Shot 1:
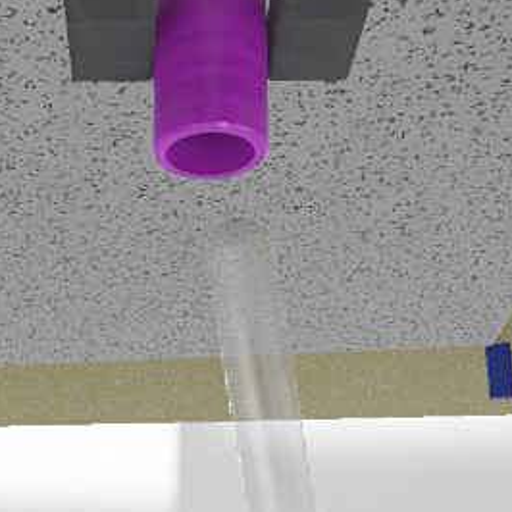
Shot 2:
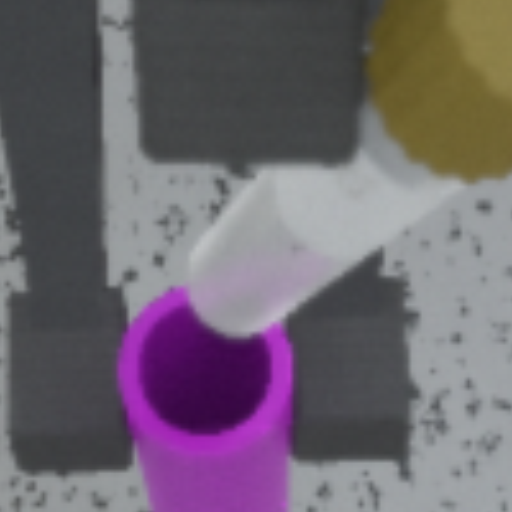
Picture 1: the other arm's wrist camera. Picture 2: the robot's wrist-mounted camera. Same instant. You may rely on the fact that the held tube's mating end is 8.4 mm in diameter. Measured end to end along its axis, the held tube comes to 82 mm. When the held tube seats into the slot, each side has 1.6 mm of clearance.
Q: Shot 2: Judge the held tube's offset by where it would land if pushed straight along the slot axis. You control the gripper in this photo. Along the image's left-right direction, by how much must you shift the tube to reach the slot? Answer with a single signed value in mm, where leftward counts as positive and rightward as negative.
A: +2.7 mm

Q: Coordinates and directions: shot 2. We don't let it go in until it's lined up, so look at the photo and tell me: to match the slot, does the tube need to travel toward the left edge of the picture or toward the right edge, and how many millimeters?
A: Toward the left edge, 2.7 mm

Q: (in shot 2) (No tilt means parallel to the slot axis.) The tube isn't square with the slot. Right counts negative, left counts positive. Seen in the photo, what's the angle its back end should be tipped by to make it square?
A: 10°

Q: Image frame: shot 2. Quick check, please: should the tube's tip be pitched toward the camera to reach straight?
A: Yes

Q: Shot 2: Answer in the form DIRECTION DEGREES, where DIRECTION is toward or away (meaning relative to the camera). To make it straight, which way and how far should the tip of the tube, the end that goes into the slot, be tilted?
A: toward 12

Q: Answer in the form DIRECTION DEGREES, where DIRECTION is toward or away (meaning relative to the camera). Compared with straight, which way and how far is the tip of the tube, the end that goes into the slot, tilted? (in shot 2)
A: away 12

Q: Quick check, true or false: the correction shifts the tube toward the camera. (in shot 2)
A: True

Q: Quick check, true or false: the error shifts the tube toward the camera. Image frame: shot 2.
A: False

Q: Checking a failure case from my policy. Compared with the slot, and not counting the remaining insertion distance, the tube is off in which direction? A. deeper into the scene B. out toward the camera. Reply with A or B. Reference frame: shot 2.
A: A
